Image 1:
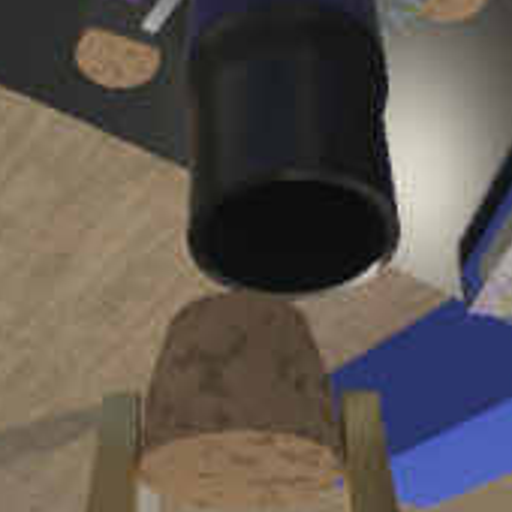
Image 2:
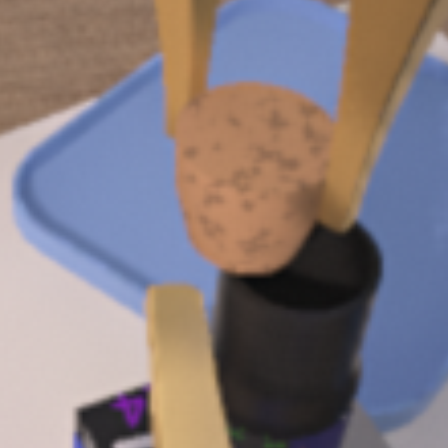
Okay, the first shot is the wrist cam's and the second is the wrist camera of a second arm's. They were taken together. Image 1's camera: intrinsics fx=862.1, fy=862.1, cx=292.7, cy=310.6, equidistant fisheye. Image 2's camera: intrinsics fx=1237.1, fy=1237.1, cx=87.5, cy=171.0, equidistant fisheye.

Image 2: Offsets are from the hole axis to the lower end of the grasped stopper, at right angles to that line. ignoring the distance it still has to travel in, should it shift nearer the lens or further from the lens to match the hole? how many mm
further from the lens, 4.9 mm
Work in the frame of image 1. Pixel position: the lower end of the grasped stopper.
(238, 330)
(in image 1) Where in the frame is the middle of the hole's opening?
(294, 241)
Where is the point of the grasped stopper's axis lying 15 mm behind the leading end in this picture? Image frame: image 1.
(240, 422)
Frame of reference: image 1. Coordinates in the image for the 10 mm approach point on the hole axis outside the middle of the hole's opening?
(297, 299)
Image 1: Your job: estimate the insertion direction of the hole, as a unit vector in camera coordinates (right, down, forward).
[-0.04, -0.84, 0.54]
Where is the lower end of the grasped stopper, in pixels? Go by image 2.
(243, 230)
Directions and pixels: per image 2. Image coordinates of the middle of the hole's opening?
(302, 256)
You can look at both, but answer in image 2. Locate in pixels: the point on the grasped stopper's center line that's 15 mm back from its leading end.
(253, 169)
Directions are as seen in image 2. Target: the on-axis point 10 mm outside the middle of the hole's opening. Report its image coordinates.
(310, 219)
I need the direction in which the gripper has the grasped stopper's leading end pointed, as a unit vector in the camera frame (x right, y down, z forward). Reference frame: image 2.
[-0.02, 0.73, 0.69]
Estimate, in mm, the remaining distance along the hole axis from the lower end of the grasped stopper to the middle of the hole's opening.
9.1 mm
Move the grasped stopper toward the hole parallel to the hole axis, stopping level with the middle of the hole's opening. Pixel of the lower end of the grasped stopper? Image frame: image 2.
(238, 264)
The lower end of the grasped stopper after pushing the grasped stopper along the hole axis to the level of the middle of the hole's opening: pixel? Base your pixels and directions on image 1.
(238, 279)
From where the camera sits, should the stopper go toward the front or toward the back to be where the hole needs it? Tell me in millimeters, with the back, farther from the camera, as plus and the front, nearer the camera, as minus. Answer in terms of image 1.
-9.3 mm
